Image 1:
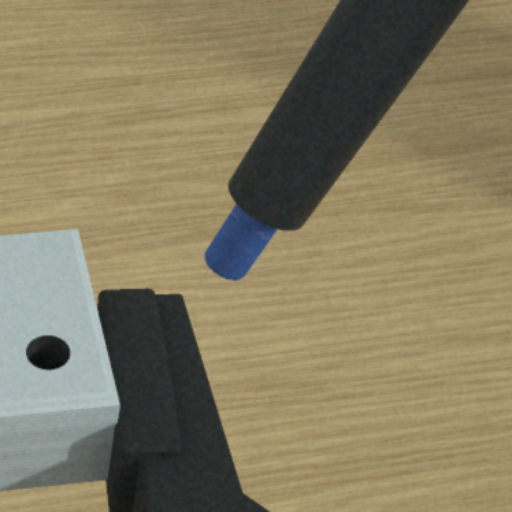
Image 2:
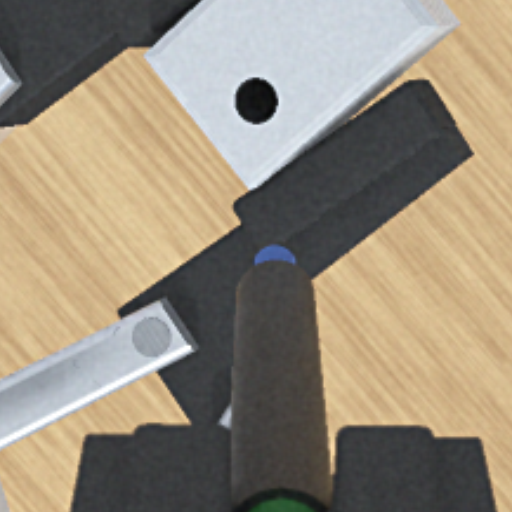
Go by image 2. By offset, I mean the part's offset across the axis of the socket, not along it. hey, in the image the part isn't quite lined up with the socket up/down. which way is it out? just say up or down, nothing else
down
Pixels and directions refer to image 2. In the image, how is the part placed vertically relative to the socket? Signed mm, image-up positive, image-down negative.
-15.9 mm
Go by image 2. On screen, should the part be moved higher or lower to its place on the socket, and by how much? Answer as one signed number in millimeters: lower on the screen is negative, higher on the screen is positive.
+15.9 mm
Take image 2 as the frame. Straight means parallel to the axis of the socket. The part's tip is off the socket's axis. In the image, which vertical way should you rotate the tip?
Down
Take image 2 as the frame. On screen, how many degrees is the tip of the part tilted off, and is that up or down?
18.3°, up
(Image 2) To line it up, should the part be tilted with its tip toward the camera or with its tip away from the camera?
Tilt it 8.8° with its tip toward the camera.
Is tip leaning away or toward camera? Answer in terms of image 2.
away
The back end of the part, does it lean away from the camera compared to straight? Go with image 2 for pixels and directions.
No
